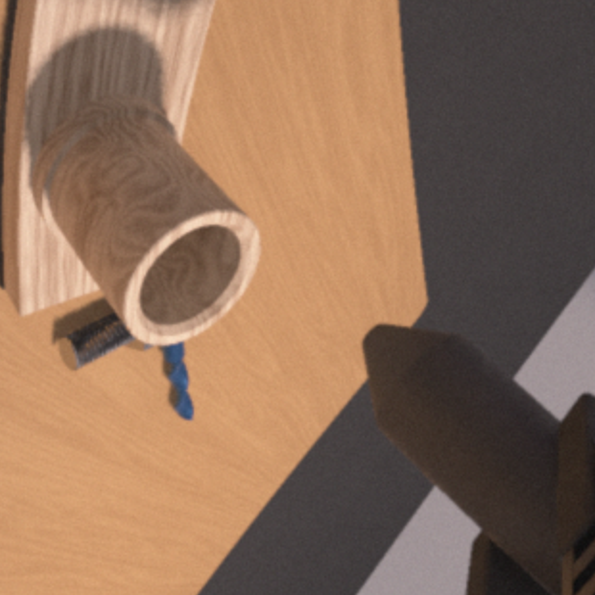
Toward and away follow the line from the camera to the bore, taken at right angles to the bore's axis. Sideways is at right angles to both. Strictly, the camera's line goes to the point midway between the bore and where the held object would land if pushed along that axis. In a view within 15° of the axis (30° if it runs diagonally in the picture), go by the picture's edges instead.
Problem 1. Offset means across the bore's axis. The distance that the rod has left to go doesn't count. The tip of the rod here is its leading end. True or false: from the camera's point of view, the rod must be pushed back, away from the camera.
False
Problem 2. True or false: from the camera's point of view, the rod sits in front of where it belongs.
False
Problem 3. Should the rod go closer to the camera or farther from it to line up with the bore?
Closer
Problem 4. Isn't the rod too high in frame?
Yes
